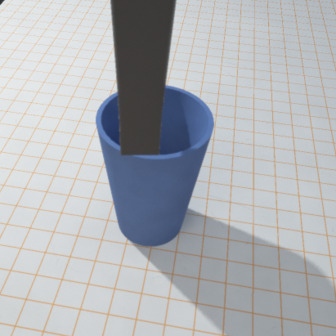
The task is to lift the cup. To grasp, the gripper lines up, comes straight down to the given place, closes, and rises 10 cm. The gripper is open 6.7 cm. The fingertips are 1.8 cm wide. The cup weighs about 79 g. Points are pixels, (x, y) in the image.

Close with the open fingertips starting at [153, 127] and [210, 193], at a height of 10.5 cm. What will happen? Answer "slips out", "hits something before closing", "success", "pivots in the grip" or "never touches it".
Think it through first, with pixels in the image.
Way in: clear.
The fingers overlap it by 0.7 cm from their tips.
Width at the pads: 0.5 cm
Once gripped, the pads press on it about 10° from head-on.
Weight: about 79 g
Center of mass: [152, 177], 3.7 cm horizontally from the middle of where it's gripped
The pads can hold that.
Answer: success
